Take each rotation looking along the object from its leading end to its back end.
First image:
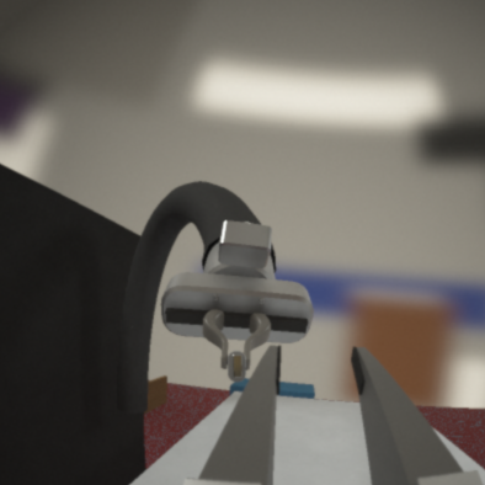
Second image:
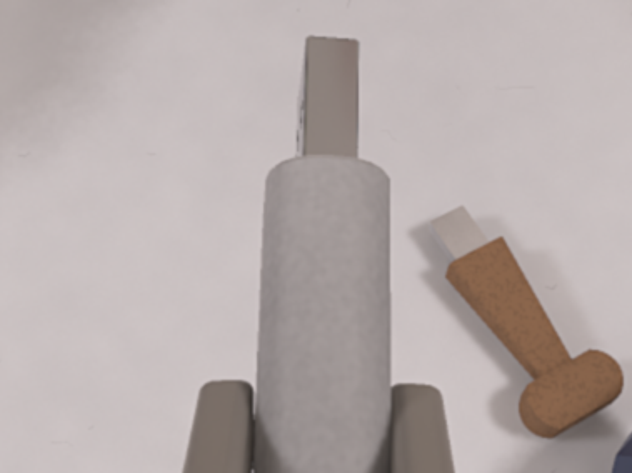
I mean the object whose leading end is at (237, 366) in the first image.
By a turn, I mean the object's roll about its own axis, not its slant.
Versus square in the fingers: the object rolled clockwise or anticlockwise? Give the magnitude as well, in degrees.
anticlockwise, 5°
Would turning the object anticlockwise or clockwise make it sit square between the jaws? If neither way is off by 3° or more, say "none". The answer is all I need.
clockwise
